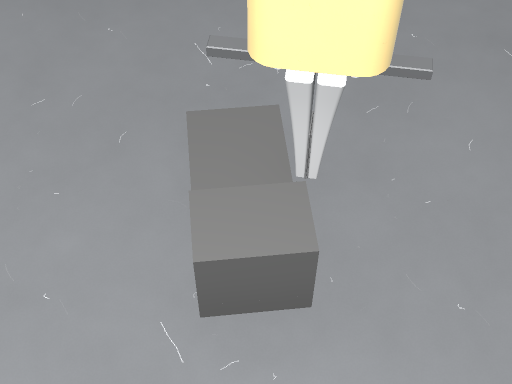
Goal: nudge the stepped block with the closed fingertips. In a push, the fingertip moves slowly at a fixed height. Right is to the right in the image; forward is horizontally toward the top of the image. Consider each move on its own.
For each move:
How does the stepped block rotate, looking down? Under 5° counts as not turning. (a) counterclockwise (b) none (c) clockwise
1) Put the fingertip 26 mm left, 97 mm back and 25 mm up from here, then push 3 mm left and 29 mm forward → b
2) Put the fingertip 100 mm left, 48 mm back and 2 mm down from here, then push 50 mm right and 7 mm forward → b
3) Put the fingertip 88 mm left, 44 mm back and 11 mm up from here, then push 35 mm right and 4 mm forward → b
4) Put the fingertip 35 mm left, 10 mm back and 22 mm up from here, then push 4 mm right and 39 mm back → b
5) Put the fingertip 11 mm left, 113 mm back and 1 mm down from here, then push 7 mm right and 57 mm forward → a
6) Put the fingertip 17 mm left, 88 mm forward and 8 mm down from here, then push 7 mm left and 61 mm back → b
